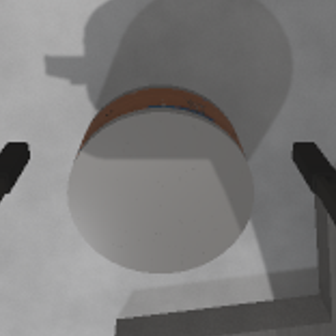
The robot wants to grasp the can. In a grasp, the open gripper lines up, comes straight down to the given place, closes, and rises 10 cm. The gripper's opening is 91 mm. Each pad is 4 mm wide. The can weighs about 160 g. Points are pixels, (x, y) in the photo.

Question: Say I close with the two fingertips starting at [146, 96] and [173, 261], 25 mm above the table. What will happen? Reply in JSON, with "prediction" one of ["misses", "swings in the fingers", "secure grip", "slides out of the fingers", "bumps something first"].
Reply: {"prediction": "secure grip"}
